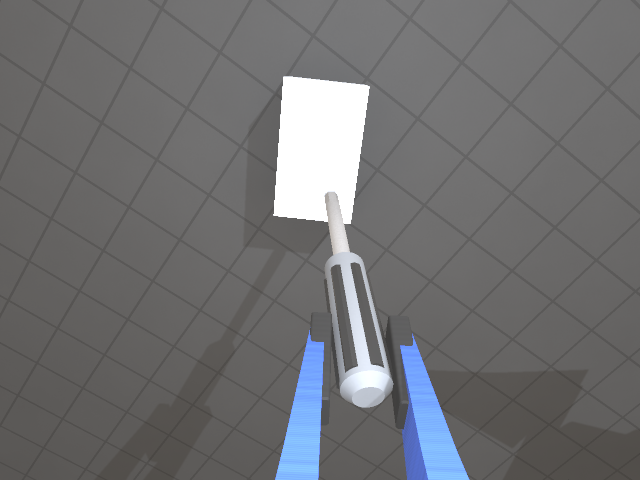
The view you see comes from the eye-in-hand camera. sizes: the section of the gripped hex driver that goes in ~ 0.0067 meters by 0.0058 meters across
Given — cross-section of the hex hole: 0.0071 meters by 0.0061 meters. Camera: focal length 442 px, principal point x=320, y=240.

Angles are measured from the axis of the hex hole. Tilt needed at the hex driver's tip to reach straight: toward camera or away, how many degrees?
Away, 13.8°
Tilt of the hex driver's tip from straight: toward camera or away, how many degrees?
Toward, 13.8°
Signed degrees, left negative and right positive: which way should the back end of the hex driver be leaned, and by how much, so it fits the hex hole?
-6.1°
